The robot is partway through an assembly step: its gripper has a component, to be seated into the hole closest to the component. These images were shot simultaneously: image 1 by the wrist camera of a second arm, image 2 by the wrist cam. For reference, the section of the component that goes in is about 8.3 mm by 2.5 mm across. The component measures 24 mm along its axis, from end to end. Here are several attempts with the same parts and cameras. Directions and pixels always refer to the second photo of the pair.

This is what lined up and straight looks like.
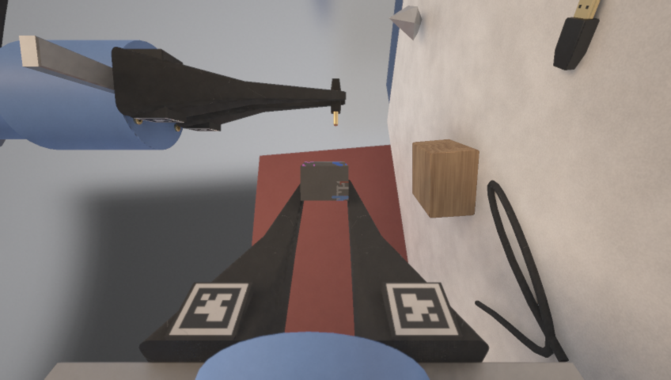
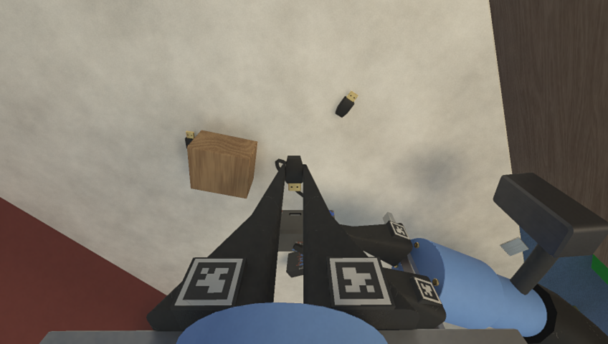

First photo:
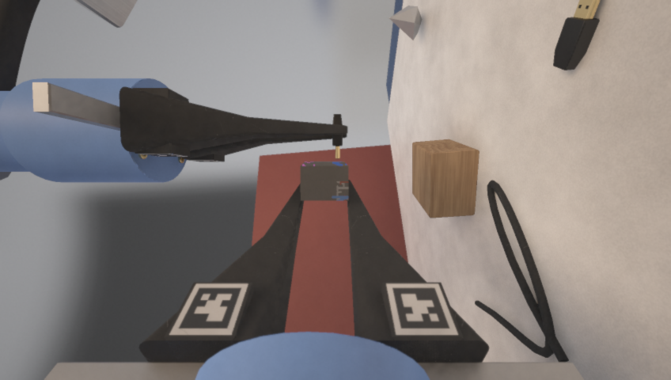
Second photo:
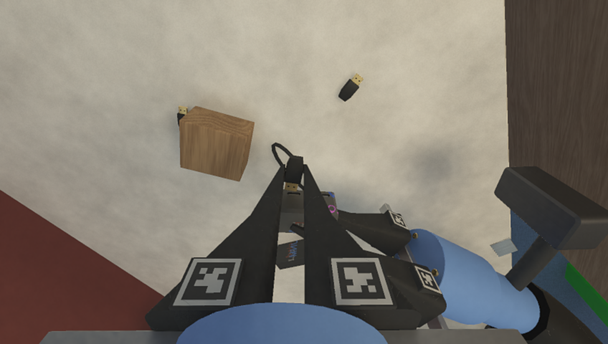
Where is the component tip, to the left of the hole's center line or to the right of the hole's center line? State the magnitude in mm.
2.2 mm left
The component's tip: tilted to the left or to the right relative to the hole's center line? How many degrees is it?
6.2° left
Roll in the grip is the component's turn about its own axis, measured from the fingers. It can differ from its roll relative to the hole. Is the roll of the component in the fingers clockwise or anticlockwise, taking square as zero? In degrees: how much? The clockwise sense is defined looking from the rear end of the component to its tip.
0.0°
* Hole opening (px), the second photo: [293, 193]
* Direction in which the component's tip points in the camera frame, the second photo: [-0.18, 0.84, 0.52]
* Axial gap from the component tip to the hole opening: 2.2 mm
